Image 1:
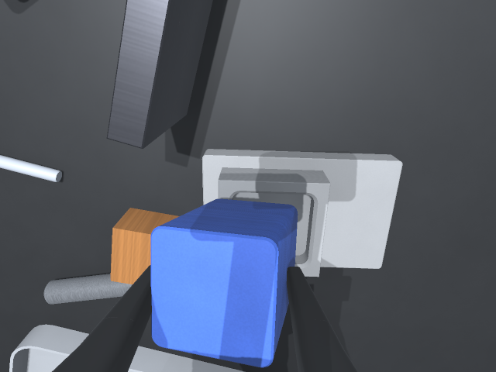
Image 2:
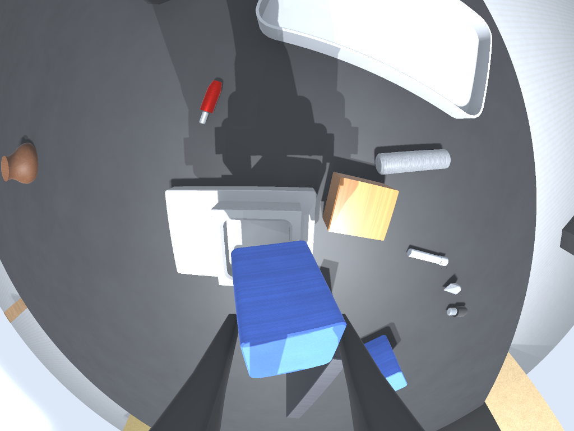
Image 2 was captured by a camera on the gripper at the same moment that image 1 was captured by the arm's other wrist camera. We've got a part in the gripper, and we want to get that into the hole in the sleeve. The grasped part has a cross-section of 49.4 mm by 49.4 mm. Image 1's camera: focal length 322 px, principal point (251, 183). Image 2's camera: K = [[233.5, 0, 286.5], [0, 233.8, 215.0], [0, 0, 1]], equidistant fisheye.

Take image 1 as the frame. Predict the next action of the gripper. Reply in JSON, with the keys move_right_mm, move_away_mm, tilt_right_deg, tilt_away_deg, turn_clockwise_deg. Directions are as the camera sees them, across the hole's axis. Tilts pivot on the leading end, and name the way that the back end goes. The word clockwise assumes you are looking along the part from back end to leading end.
{"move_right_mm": 11.9, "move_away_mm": 4.4, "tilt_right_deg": 13, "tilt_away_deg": 14, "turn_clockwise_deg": 1}
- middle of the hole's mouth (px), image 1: (271, 231)
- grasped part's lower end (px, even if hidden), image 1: (252, 244)
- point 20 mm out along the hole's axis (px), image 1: (273, 249)
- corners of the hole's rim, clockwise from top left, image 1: (231, 193), (315, 196), (307, 266), (231, 264)
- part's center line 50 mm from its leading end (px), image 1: (222, 280)
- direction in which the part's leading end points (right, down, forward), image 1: [0.24, -0.12, 0.96]
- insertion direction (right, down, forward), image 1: [0.01, -0.36, 0.93]
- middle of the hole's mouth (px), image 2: (256, 252)
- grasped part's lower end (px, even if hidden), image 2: (270, 271)
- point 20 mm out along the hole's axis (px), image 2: (252, 265)
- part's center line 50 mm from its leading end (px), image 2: (287, 333)
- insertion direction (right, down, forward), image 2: [0.00, -0.31, 0.95]
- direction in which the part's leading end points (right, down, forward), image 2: [-0.23, -0.51, 0.83]
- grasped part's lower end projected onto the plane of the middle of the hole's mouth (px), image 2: (272, 256)
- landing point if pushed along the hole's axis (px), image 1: (252, 225)

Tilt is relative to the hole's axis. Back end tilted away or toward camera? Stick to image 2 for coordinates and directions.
away

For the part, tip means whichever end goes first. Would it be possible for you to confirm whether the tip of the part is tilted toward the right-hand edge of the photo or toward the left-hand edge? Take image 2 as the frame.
It is tilted toward the left-hand edge.

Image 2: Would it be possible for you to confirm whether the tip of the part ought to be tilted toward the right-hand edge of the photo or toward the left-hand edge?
It ought to be tilted toward the right-hand edge.
